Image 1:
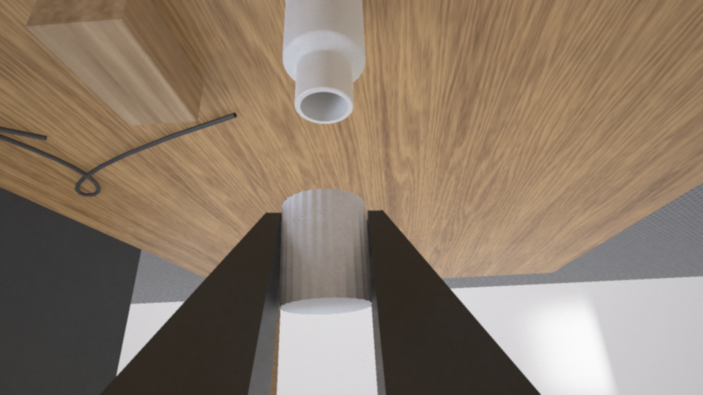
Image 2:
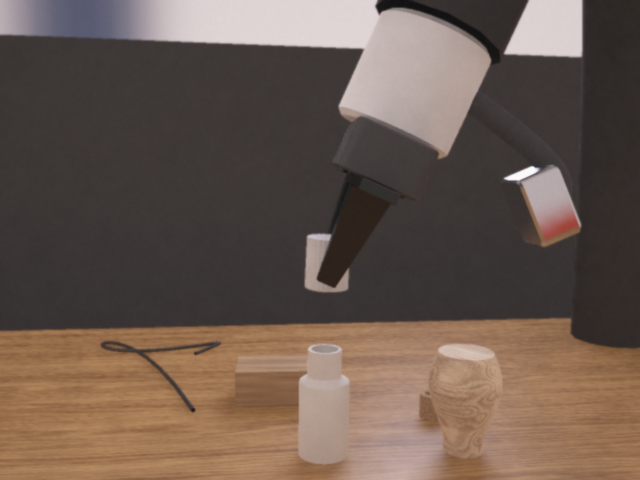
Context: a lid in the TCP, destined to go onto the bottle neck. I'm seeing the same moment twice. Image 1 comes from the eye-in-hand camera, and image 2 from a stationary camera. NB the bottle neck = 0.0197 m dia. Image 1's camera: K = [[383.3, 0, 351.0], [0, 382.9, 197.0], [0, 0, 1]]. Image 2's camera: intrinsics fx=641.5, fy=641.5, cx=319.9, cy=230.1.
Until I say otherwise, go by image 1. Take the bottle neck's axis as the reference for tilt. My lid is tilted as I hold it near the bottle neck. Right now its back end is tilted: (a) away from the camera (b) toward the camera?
b
